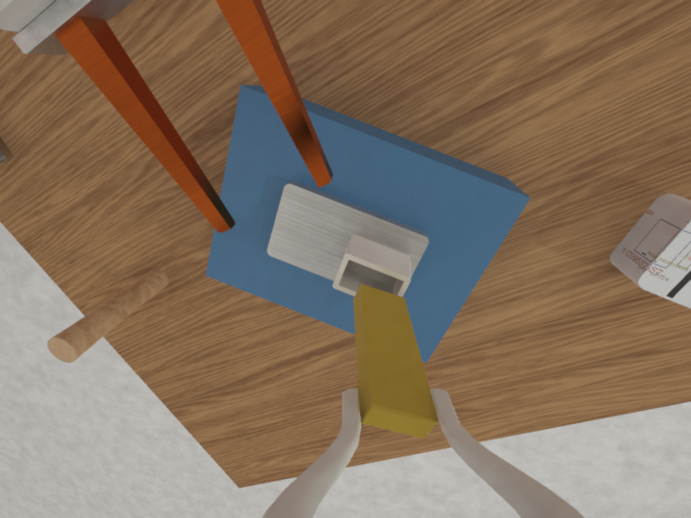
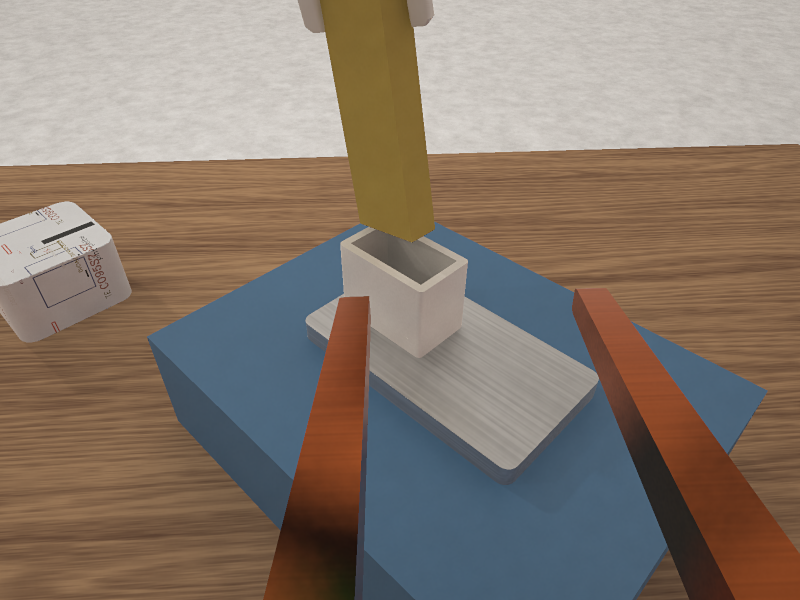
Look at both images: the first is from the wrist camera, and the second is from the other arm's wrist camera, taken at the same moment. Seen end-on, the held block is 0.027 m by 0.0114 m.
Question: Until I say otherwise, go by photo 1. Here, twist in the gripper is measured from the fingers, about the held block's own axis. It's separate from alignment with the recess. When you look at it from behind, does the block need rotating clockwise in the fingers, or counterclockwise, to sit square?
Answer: counterclockwise

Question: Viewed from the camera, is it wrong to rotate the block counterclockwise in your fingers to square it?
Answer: No

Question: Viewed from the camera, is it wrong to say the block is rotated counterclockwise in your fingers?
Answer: Yes

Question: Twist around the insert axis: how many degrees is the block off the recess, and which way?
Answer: 2°, clockwise

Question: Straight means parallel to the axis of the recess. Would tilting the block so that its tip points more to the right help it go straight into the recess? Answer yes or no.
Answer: yes

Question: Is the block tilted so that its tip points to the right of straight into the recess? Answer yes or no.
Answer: no

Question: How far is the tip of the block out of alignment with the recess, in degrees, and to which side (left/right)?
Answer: 10 degrees, left

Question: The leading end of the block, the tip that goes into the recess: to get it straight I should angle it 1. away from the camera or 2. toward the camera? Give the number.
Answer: 1

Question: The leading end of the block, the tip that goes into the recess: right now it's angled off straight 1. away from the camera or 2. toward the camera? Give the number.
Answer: 2

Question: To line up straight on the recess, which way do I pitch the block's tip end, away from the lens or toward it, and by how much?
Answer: Away from the lens, 2°

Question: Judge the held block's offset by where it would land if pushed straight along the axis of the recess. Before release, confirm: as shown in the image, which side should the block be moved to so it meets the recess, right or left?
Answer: Left

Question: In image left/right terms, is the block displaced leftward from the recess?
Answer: No

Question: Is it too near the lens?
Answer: No

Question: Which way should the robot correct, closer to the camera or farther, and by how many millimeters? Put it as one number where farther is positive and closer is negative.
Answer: -6 mm

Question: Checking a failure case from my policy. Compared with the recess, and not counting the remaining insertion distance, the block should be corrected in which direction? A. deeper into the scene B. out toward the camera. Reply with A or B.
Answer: B
